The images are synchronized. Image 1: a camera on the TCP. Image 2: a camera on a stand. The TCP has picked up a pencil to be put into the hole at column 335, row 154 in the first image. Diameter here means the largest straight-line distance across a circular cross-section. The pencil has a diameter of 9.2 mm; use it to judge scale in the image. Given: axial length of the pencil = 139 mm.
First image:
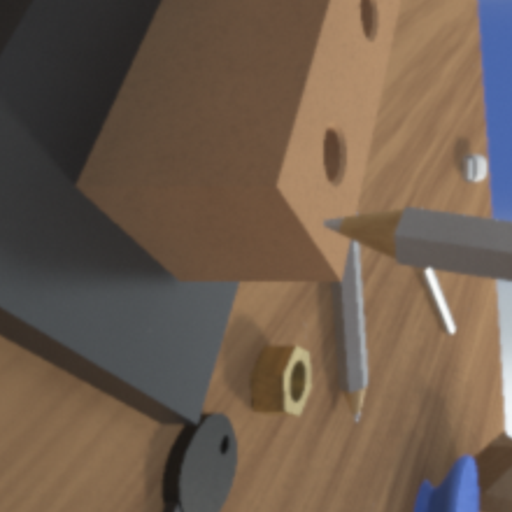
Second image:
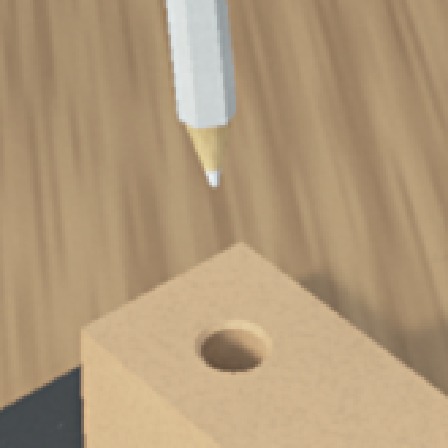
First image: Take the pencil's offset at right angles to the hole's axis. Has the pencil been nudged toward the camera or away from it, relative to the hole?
Toward it
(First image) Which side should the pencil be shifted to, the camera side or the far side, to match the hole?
The far side, 26.8 mm.
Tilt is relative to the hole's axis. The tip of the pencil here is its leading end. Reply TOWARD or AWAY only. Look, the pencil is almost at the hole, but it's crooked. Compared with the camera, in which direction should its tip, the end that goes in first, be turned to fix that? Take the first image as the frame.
TOWARD
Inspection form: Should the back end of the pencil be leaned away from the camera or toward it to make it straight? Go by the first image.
The back end should be leaned 7.3° away from the camera.
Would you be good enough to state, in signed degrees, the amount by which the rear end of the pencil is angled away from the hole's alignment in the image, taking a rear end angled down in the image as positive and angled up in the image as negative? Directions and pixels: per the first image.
+7.4°
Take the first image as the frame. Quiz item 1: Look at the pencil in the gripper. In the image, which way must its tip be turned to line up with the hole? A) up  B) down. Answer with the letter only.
B
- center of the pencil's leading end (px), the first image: (324, 223)
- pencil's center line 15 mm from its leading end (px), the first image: (423, 237)
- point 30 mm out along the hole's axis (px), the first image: (500, 153)
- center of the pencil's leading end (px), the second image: (214, 184)
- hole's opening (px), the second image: (233, 346)
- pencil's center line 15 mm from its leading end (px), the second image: (206, 101)
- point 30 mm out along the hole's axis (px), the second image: (235, 190)
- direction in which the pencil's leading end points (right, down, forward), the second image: [0.07, 0.90, 0.42]
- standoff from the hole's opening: 8.2 mm
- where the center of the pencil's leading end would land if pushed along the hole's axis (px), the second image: (214, 224)
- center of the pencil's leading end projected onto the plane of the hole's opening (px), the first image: (268, 223)
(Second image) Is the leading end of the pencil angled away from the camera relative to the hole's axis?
no
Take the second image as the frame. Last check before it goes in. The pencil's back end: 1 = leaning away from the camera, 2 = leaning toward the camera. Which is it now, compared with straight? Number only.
1
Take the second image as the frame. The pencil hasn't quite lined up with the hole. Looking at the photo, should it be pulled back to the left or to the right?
It should be pulled back to the right.
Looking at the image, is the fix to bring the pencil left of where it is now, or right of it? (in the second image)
The fix is to bring it right.
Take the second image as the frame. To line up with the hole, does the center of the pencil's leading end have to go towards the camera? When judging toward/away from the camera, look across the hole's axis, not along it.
yes
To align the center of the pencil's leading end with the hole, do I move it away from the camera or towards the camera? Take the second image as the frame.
towards
